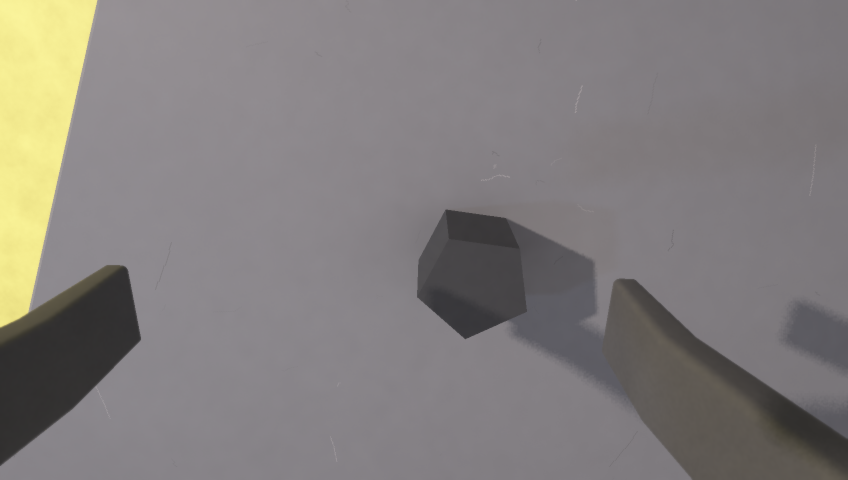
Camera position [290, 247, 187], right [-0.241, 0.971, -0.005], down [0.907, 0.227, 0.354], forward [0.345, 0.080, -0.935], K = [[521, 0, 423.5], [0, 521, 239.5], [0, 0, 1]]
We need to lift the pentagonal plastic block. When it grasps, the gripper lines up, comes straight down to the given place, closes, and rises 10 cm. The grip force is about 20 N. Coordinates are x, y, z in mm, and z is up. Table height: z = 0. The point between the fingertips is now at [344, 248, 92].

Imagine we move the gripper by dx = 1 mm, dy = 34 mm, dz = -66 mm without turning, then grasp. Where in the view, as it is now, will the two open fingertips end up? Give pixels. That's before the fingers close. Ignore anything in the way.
[344, 235] and [639, 243]

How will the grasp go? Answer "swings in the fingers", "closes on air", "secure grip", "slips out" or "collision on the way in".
secure grip
